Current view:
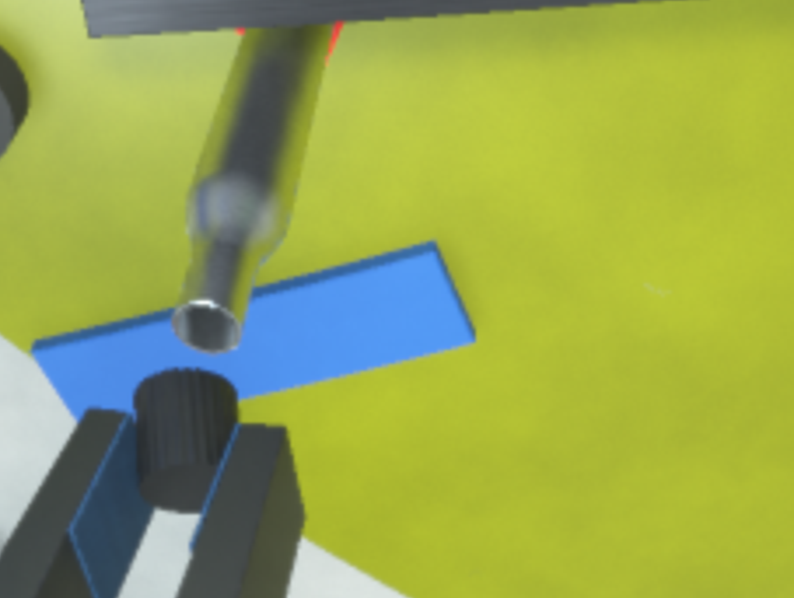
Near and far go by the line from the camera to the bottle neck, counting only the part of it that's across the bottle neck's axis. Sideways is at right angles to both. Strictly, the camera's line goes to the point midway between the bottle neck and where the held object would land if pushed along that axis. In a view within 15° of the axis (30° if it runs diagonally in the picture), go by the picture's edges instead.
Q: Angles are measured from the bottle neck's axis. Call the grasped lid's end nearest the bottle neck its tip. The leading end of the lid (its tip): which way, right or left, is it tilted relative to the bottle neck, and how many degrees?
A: Left, 15°

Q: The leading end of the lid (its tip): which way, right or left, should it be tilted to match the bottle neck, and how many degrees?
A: Right, 15°

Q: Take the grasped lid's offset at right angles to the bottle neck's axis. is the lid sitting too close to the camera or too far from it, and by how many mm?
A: too far from the camera, 2.9 mm

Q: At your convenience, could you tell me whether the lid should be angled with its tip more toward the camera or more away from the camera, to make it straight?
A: Away

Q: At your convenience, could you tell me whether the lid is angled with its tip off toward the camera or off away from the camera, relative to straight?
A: Toward
